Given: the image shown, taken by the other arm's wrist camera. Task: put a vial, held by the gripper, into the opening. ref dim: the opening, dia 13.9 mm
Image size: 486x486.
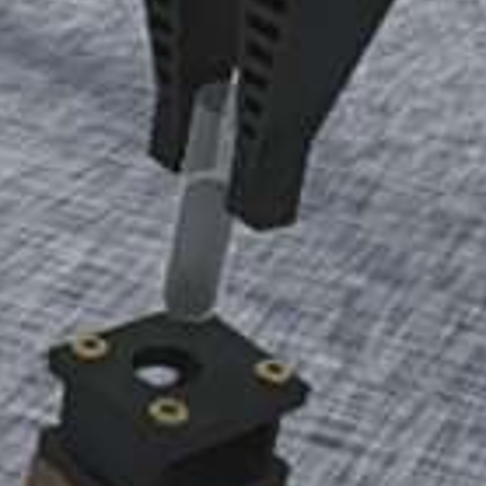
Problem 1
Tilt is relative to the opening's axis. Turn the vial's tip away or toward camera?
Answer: toward

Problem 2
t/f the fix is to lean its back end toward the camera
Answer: false

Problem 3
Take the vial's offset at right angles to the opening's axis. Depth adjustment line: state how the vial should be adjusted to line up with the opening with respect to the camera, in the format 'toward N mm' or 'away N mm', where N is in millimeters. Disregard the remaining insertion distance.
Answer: toward 5.9 mm

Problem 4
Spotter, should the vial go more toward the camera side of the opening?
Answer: Yes

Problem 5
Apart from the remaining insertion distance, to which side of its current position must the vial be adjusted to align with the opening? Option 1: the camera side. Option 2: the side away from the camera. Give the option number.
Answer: 1

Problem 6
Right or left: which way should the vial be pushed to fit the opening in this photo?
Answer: It should be pushed to the left.
